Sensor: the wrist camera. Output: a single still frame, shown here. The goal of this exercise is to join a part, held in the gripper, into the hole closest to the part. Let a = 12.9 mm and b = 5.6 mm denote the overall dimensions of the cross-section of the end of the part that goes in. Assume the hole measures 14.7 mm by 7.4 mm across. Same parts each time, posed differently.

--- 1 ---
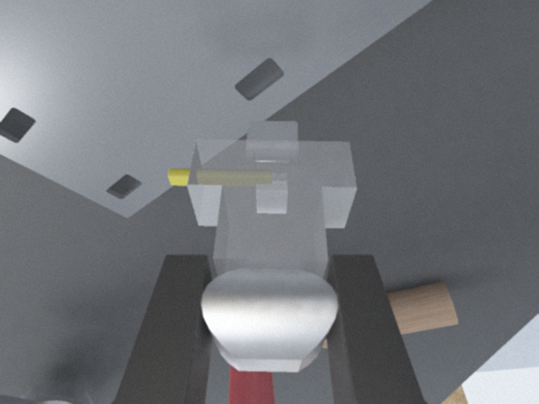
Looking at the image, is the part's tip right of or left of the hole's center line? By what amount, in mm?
Right, 3 mm
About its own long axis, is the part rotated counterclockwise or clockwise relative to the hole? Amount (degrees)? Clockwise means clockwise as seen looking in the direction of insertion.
Clockwise, 40°
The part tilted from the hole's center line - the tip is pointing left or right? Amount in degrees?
Right, 4°
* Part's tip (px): (273, 128)
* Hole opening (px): (259, 80)
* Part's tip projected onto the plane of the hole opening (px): (269, 84)

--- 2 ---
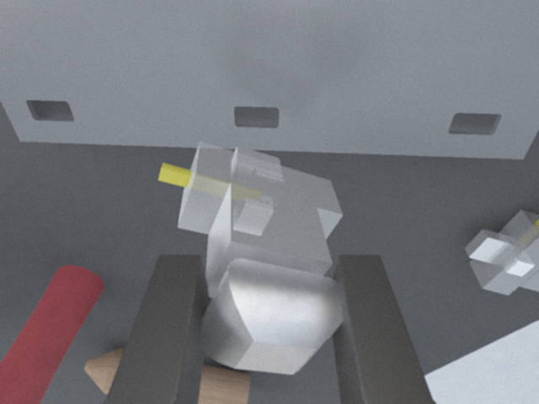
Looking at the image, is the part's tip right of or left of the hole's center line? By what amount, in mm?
Right, 2 mm
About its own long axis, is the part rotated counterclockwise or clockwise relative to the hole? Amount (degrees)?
Clockwise, 22°
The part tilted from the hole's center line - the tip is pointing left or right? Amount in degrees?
Left, 8°
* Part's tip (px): (255, 159)
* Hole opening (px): (256, 117)
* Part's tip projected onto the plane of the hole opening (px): (261, 124)
